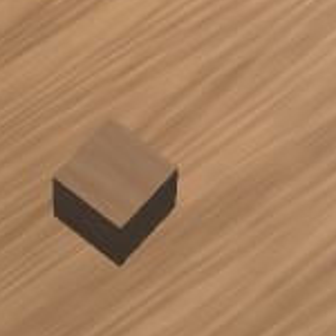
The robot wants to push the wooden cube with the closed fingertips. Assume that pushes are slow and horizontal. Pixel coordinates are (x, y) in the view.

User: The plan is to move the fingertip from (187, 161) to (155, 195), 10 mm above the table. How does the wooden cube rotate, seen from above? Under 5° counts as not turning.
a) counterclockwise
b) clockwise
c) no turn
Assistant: b
